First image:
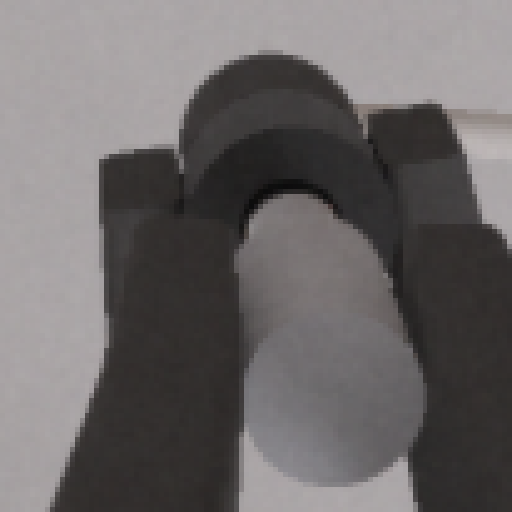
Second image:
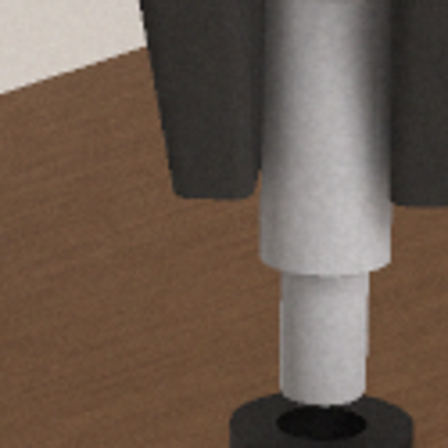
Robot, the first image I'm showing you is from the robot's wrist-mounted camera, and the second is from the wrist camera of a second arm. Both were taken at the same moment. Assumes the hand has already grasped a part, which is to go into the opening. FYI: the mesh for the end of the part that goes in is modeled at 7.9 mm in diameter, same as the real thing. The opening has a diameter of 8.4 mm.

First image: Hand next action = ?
It's lined up and straight, so push it straight in.
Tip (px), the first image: (294, 240)
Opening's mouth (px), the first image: (291, 229)
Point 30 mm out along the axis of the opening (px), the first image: (321, 352)
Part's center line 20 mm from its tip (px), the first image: (313, 320)
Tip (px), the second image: (322, 390)
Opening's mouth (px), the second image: (321, 423)
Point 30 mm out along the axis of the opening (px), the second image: (328, 99)
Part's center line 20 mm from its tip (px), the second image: (326, 176)
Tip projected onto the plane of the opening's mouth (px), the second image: (321, 423)
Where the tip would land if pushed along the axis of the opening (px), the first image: (291, 229)
